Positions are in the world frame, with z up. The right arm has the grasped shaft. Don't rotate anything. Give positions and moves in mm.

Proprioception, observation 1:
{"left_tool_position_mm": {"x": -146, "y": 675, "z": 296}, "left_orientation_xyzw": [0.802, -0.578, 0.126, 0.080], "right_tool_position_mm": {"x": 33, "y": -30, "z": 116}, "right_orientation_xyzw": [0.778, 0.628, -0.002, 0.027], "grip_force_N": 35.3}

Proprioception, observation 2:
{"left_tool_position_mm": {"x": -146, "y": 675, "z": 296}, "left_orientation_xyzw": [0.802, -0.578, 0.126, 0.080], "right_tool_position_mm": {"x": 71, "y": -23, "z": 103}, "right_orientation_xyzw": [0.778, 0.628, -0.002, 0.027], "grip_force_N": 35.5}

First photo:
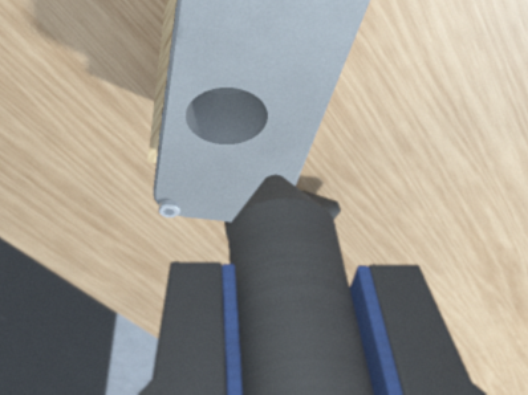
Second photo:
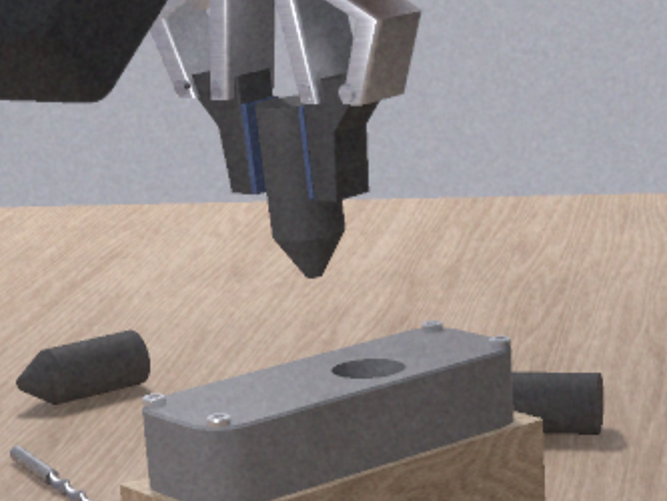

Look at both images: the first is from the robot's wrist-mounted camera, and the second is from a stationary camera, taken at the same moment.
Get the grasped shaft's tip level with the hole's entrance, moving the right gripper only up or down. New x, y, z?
{"x": 71, "y": -23, "z": 76}
